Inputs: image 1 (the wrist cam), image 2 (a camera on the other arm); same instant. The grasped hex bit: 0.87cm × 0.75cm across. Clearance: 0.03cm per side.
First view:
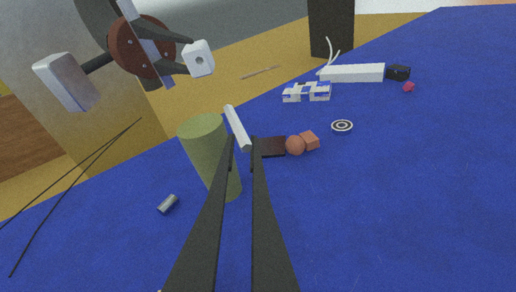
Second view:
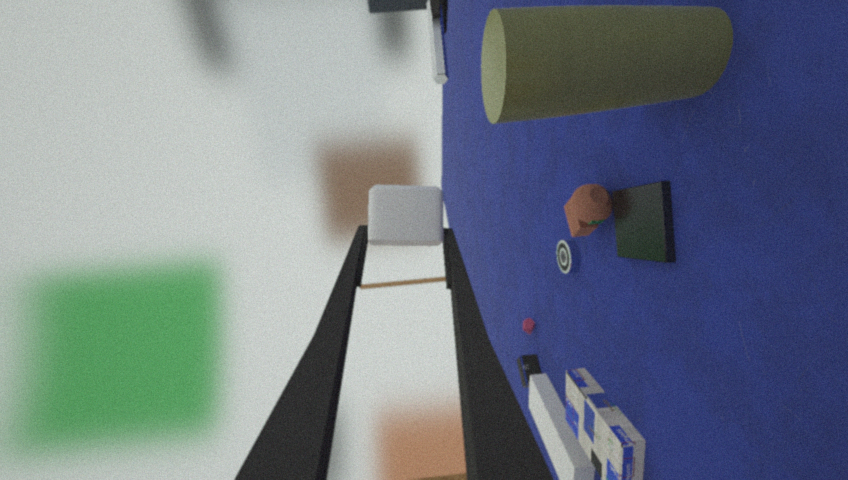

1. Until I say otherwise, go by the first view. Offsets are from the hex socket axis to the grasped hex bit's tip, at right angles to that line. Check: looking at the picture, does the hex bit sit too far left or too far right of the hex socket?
Too far right
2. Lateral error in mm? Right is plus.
34.4 mm
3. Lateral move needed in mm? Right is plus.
-34.4 mm
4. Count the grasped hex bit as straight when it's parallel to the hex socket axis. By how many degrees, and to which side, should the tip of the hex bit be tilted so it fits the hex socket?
12° to the right
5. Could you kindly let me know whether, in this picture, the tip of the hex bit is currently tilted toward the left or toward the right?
The tip is tilted toward the left.
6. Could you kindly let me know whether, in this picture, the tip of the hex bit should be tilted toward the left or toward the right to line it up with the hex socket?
The tip should be tilted toward the right.
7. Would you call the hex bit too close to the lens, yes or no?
No
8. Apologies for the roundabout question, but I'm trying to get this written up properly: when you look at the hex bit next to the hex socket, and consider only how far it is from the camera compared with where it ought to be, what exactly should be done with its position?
Move it closer to the camera
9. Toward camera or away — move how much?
2.9 mm toward the camera.
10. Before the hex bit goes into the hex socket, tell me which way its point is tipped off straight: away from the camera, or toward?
Away
